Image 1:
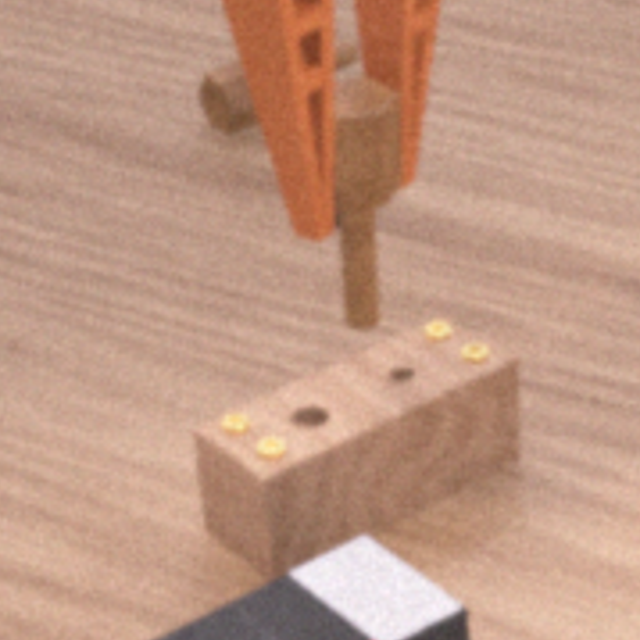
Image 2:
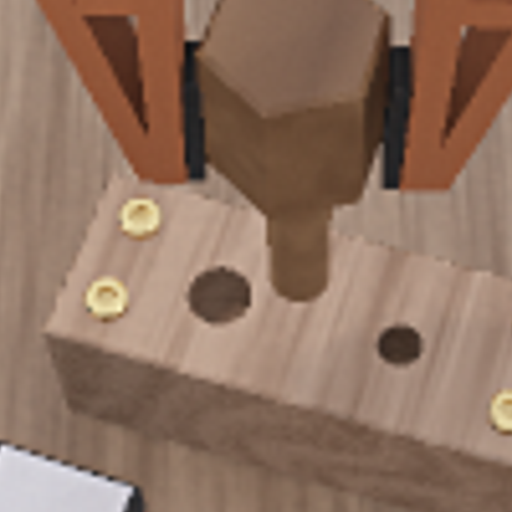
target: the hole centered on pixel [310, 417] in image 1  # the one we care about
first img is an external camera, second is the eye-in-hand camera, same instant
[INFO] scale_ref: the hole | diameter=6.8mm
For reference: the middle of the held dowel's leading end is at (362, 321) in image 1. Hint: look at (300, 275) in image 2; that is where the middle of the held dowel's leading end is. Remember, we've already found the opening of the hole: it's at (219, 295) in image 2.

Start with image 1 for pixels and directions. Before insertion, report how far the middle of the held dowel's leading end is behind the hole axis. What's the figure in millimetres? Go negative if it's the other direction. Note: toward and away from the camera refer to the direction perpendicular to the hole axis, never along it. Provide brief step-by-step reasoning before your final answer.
Image 1: leading end at (362, 321), hole at (310, 417)
Image 2: leading end at (300, 275), hole at (219, 295)
Let g be the gap along the axis, d the offset away from image 1's camera, and s the offset to the right in image 1
s ≈ 9.9 mm
In image 1 it looks 15.0 mm out along the axis: 0.84 g + 0.54 d - 0.01 s = 15.0
In image 2 it looks 7.8 mm across the axis (right is positive): 0.87 d + 0.5 s = 7.8
Solving: g = 15.9 mm, d = 3.3 mm
Answer: 3.3
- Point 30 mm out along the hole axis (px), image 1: (296, 260)
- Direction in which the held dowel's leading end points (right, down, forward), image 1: [0.06, 0.81, 0.58]
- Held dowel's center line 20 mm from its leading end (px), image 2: (297, 168)
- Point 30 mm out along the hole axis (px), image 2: (201, 146)
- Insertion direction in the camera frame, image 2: [0.08, 0.56, 0.82]
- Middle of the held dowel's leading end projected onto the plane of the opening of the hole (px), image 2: (302, 345)
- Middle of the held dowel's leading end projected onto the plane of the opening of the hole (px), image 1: (367, 401)
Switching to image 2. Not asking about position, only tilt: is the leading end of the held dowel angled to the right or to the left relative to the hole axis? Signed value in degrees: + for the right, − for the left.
0
